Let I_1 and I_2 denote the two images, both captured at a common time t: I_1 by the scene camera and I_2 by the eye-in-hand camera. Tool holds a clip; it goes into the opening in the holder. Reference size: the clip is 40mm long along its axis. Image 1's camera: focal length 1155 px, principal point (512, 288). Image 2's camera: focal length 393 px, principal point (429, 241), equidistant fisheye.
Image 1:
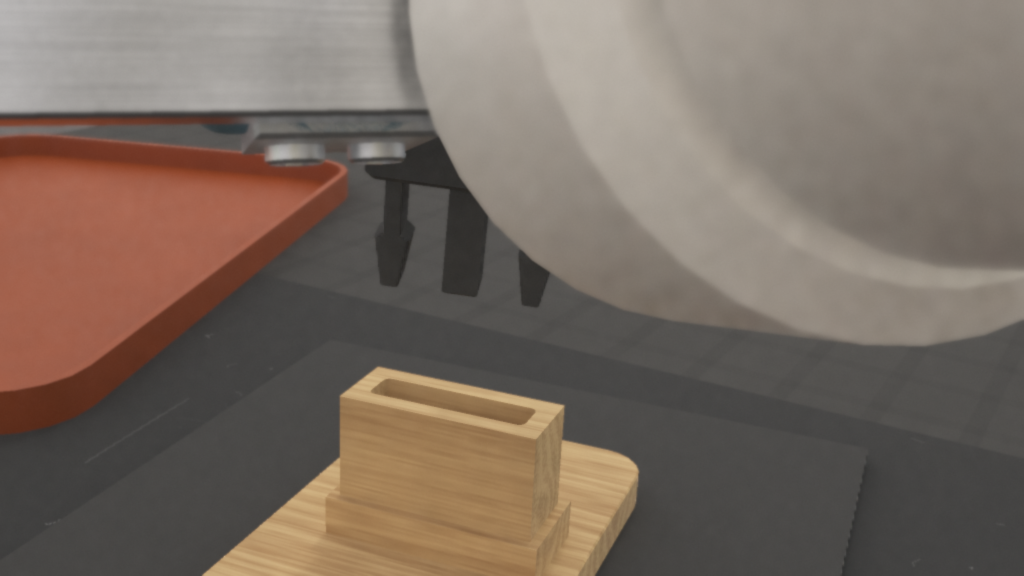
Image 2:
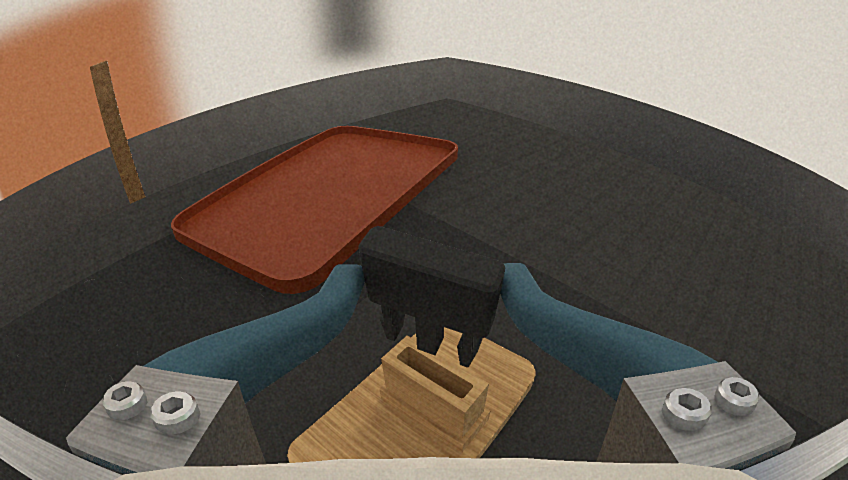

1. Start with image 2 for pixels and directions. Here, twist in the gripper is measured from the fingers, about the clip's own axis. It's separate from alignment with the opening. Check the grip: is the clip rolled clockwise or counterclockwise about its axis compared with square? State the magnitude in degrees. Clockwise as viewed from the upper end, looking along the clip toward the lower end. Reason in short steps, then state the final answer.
Across its lower end, its midline runs from (390, 329) to (472, 358)
Square in the fingers, that would run from (386, 344) to (474, 343)
So it's rolled about 23° clockwise
=> Clockwise, 23 degrees
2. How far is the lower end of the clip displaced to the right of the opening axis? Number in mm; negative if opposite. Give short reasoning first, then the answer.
Lower end at (430, 344), opening at (433, 371)
Gap along the axis ≈ 25.0 mm
Pushed straight in, it lands at (430, 389)
Its miss has a component of 2.8 px left
Scale that way ≈ 2.8 px/mm
Offset = 2.8 / 2.8 = 1.0 mm
=> -1.0
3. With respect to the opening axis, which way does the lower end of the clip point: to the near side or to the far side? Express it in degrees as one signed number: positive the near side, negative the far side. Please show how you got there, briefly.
If it were straight, the clip would be seen about 40° from end-on
It's seen about 30° from end-on
Its upper end leans 40 - 30 = 10° to the near side, so its lower end points to the far side
=> -10
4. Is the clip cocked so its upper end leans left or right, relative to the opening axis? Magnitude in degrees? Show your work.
Lower end at (430, 344)
30 mm back along its center line: (430, 283)
If it were straight, that would be at (429, 268)
The difference has a component of 0.3 px right
At about 4.02 px/mm, that's 0.3 / 4.02 = 0.1 mm
Its upper end leans asin(0.1 / 30) = 0° that way
=> 0 degrees
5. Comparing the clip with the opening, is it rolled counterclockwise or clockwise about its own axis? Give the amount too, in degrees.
Counterclockwise, 15 degrees
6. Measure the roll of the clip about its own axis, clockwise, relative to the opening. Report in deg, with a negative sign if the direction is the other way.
-15
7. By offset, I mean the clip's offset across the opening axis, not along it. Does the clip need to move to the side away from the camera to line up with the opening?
Yes
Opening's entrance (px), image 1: (452, 400)
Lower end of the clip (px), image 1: (461, 286)
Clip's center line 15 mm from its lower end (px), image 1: (469, 207)
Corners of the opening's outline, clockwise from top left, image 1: (367, 392), (386, 377), (538, 409), (523, 426)
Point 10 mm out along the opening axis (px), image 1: (453, 350)
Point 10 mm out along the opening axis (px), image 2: (433, 354)
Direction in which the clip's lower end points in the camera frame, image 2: [0.01, 0.70, 0.71]
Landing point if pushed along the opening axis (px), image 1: (457, 420)
